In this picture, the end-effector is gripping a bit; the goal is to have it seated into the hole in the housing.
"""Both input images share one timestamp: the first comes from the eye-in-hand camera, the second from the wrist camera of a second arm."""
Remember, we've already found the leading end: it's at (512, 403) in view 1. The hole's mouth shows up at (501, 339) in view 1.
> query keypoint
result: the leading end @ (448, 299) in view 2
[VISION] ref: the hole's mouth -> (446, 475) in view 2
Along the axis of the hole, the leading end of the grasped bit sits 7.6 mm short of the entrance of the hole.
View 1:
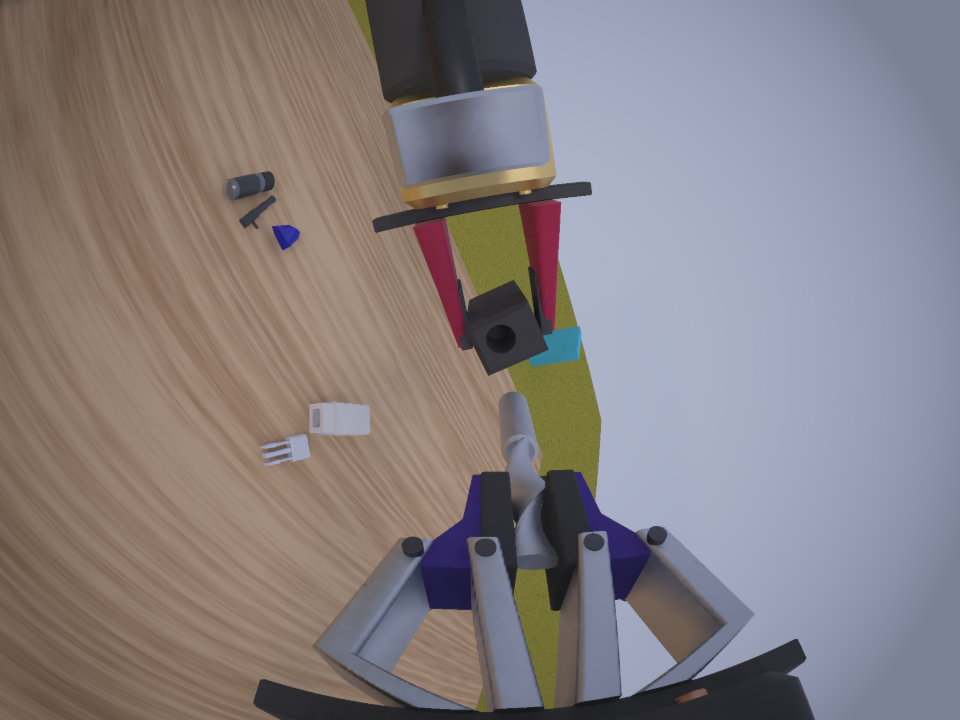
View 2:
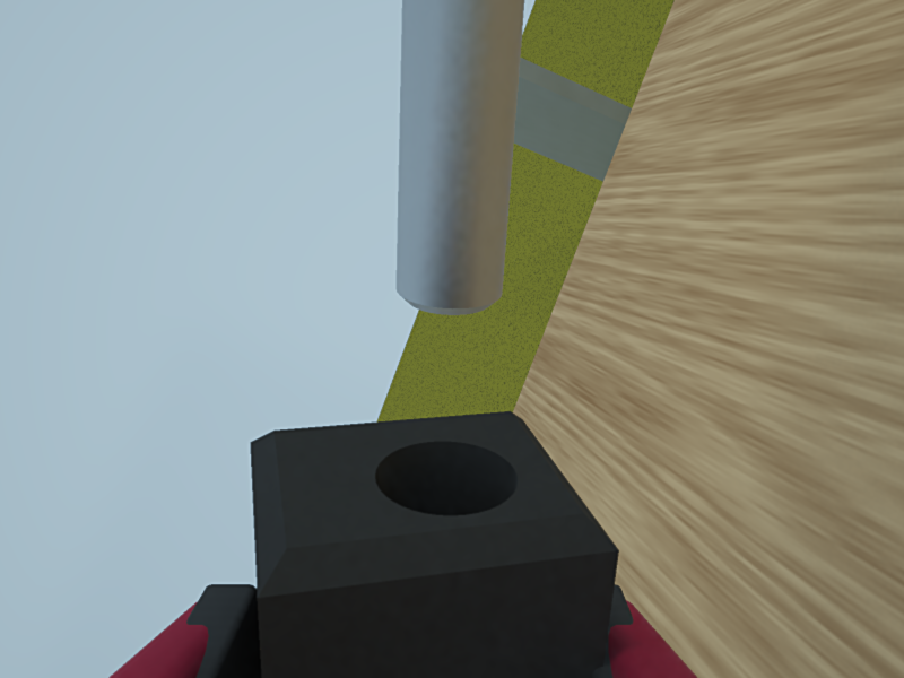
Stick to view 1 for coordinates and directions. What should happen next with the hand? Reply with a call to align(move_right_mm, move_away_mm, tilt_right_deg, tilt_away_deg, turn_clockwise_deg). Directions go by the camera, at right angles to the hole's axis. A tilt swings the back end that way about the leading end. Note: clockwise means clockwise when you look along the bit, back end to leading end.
align(0.0, -26.6, 0, 2, 0)
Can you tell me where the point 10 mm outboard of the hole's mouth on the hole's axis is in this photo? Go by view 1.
(502, 346)
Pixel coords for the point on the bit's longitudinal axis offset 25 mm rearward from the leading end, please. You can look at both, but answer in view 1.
(517, 431)
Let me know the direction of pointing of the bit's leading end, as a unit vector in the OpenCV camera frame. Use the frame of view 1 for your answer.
[0.02, -0.30, 0.95]
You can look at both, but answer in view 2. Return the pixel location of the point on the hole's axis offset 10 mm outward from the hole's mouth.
(451, 372)
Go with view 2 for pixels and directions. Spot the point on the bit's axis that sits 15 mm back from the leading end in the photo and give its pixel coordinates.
(455, 170)
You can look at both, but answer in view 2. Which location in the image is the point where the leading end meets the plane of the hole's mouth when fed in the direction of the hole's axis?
(446, 360)
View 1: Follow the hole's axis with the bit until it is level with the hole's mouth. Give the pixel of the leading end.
(511, 396)
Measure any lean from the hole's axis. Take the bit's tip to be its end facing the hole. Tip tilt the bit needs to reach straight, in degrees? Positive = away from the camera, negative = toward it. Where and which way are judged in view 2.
-2°
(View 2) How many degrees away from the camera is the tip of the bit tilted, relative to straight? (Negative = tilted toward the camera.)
2°
